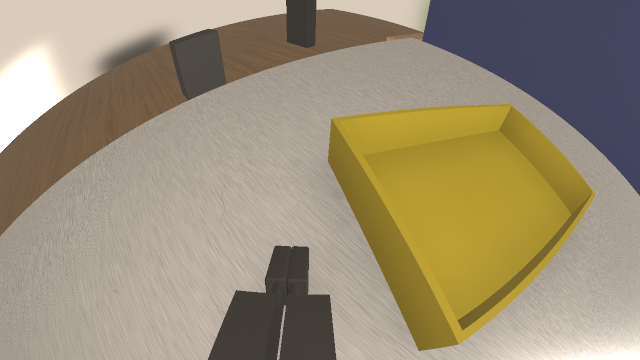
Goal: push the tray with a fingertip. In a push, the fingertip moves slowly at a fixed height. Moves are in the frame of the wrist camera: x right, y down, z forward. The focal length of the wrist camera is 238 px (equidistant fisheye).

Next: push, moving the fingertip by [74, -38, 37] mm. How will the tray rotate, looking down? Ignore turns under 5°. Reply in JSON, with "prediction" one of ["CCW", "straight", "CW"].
{"prediction": "CW"}

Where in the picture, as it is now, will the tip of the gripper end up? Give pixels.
[408, 183]

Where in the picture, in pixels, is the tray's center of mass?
[491, 186]
